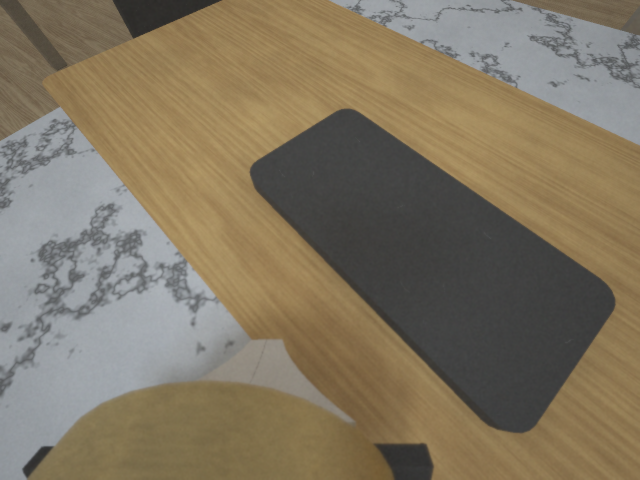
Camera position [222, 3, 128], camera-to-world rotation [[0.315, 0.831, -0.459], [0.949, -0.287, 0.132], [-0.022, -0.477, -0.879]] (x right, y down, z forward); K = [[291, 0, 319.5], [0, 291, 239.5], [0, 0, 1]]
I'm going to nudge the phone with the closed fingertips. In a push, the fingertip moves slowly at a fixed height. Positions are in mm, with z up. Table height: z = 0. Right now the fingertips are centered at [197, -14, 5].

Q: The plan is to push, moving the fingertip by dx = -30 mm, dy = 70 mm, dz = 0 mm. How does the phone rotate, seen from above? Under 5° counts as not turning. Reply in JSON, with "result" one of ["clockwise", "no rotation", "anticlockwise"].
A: {"result": "no rotation"}

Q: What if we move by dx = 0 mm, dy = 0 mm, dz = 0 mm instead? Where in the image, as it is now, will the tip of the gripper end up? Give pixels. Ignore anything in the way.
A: [268, 347]
